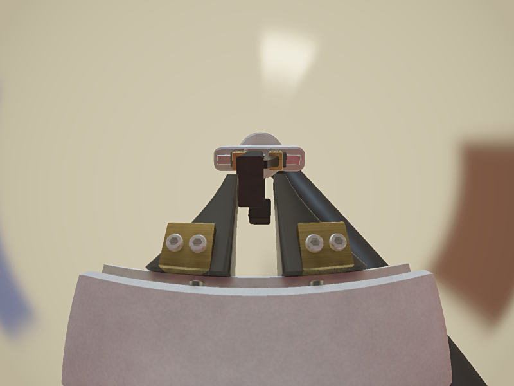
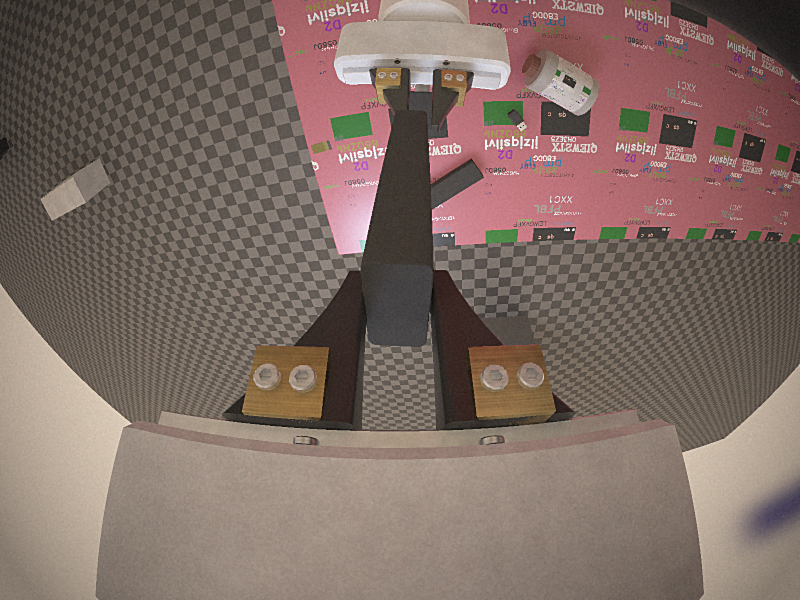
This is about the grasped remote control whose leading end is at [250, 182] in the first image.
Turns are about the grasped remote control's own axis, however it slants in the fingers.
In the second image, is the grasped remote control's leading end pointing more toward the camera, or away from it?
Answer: Away
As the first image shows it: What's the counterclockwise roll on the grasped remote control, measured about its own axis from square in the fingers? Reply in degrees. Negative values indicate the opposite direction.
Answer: 0
